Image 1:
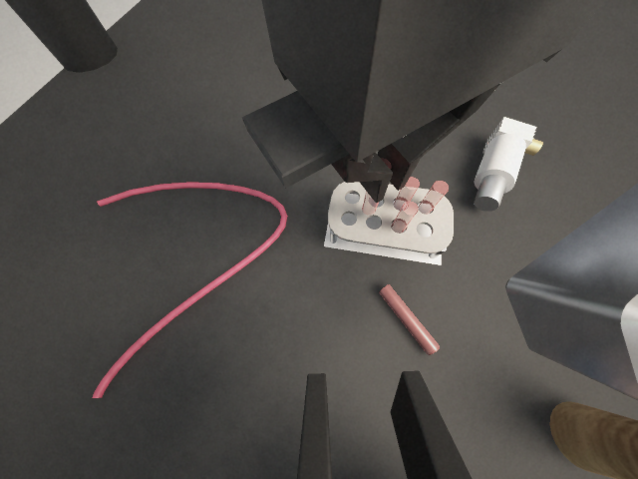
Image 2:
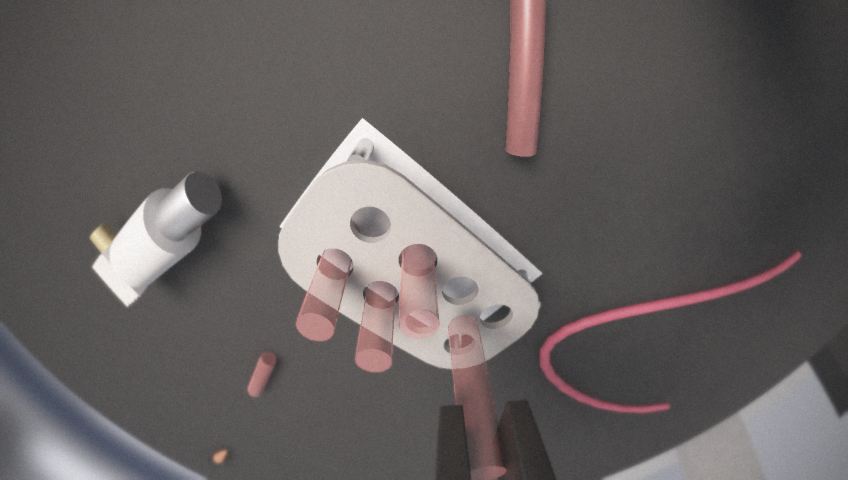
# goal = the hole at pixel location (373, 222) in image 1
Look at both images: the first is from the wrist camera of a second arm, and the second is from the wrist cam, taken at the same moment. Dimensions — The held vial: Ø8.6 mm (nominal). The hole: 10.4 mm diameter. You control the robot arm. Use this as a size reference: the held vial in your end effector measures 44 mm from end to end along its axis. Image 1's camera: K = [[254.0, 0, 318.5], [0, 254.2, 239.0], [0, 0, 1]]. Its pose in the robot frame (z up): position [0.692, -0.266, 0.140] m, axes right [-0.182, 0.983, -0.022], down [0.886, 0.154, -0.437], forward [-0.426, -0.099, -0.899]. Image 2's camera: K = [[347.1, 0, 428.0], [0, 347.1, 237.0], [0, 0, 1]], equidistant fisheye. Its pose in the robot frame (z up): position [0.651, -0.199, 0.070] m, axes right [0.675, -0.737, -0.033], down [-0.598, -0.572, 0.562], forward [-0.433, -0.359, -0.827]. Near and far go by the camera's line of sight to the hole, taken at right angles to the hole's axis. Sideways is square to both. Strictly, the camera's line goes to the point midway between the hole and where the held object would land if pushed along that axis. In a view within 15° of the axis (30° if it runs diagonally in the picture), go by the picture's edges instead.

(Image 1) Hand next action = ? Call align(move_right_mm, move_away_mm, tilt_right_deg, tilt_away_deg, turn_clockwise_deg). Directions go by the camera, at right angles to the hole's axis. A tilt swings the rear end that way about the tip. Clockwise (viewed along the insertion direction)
align(5.6, -3.7, 0, 0, 0)
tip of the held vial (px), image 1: (368, 209)
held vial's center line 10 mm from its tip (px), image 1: (371, 201)
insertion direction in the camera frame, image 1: [0.04, 0.35, 0.94]
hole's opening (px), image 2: (460, 291)
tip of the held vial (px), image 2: (462, 325)
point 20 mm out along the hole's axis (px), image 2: (468, 343)
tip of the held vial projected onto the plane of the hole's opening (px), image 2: (460, 308)
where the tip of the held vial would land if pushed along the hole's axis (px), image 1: (367, 214)
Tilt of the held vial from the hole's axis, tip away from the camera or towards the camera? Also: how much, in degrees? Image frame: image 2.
0 degrees
